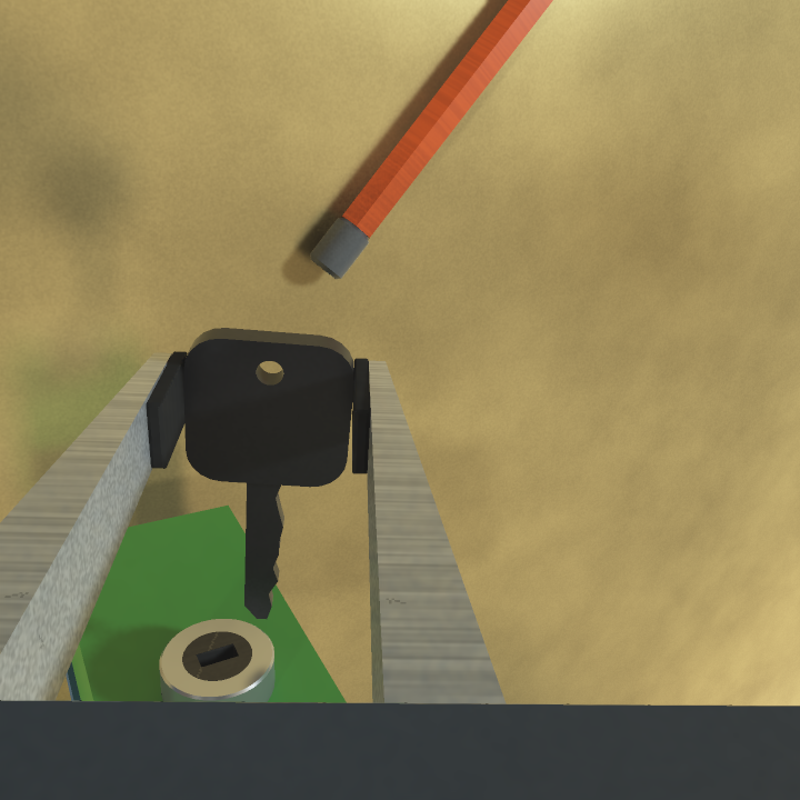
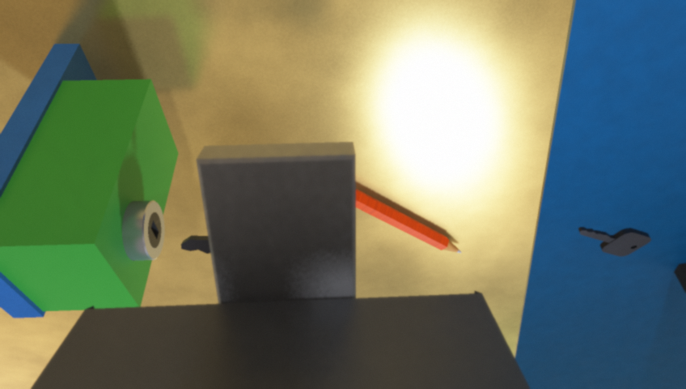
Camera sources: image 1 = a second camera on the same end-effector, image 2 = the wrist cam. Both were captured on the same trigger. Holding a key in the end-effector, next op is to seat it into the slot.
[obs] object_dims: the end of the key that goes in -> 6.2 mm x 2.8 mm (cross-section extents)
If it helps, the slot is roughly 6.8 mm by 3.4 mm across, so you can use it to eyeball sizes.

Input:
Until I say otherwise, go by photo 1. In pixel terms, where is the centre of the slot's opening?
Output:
x=217, y=655

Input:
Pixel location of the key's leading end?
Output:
x=262, y=613

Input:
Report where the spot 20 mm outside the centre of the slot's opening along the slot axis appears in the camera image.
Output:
x=213, y=564

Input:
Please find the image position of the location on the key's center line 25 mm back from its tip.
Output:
x=266, y=499

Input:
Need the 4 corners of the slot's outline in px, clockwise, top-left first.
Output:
x=196, y=654, x=233, y=643, x=239, y=656, x=201, y=667

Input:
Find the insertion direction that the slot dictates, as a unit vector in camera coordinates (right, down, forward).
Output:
[-0.07, 0.90, 0.44]

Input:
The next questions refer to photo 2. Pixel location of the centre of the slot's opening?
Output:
x=154, y=230

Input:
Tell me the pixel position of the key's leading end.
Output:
x=182, y=244

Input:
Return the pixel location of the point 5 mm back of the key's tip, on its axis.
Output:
x=196, y=245

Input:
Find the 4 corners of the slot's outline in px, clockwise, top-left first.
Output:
x=152, y=220, x=158, y=231, x=156, y=239, x=150, y=228

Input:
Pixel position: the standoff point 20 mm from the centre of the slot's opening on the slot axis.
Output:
x=214, y=228

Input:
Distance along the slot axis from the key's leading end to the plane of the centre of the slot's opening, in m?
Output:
0.0073 m

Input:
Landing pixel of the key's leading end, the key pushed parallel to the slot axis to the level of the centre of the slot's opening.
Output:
x=161, y=245

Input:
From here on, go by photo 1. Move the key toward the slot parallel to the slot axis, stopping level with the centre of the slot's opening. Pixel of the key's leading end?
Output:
x=262, y=644

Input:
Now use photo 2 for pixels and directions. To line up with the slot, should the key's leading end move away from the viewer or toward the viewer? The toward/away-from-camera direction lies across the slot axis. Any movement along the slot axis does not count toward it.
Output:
Toward

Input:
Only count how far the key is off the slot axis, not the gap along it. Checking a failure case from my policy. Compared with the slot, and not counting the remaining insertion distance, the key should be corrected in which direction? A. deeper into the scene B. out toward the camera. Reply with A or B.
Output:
B

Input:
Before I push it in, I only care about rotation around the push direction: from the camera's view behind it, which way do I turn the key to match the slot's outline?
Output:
Counterclockwise

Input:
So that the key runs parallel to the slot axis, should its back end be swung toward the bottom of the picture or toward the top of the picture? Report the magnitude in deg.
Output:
3.6° up

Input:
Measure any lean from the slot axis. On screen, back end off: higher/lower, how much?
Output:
Lower, 3.6°

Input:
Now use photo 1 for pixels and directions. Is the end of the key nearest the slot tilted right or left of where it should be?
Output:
left
